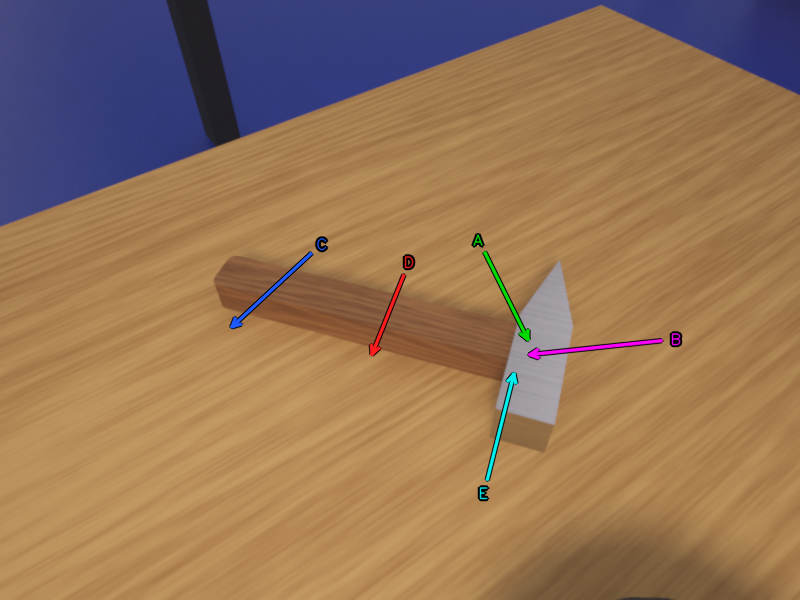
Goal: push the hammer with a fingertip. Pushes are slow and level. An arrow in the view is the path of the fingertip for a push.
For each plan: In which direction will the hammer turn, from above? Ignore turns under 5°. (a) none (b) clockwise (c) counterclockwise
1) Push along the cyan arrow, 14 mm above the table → a
